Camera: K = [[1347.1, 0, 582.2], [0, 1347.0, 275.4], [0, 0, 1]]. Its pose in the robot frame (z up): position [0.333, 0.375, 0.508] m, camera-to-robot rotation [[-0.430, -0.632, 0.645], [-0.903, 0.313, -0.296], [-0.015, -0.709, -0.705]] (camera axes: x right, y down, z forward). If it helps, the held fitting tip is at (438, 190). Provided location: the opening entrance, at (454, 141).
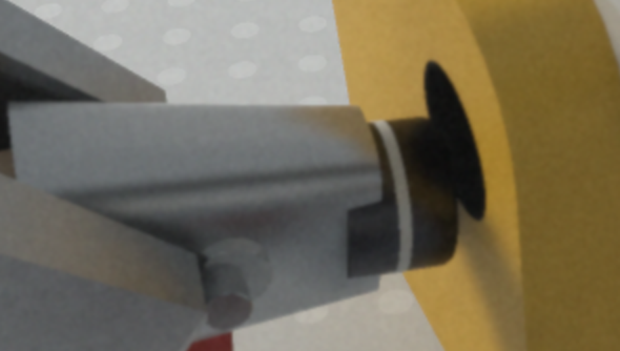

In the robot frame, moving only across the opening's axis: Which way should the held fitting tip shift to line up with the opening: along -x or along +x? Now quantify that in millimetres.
-x, 1 mm
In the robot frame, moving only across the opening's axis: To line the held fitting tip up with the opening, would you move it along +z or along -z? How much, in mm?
+z, 6 mm
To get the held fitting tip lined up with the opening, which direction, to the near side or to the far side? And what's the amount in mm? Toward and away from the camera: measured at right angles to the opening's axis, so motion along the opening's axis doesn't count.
near side, 5 mm
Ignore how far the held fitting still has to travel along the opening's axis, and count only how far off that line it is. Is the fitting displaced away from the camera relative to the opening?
Yes
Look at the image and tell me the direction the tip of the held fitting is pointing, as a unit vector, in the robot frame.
[-0.09, -0.99, -0.14]
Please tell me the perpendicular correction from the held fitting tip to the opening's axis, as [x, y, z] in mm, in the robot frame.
[-1.5, 0.0, 6.2]
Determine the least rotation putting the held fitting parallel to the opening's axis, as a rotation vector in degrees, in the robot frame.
[-8, 0, 5]
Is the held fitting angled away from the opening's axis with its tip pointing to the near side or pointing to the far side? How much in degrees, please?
far side, 1°
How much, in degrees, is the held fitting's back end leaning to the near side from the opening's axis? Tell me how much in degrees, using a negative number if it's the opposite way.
1
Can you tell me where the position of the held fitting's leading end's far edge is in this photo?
(422, 194)
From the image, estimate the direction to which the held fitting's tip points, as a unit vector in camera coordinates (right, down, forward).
[0.93, -0.15, 0.33]
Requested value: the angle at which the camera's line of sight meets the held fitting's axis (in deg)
76°
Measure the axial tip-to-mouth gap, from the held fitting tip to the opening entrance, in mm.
2 mm
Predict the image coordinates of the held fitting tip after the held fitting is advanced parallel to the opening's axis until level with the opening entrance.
(453, 185)
